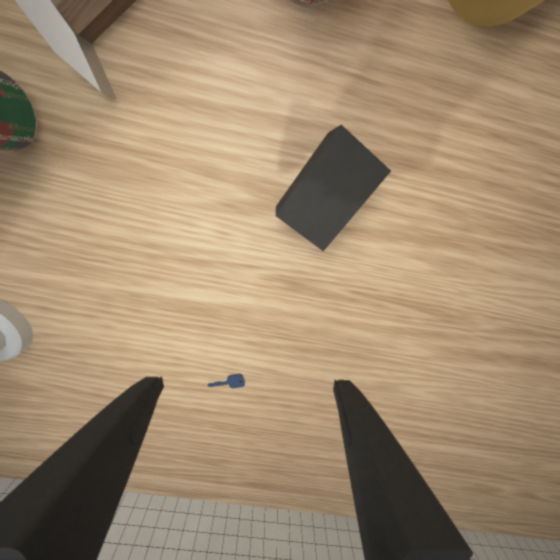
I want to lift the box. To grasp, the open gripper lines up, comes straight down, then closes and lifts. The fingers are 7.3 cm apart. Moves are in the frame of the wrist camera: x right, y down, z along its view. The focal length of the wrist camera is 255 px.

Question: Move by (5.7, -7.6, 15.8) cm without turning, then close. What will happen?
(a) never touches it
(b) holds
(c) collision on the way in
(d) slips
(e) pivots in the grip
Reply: d

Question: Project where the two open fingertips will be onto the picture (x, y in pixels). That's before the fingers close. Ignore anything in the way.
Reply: (286, 249) and (355, 251)
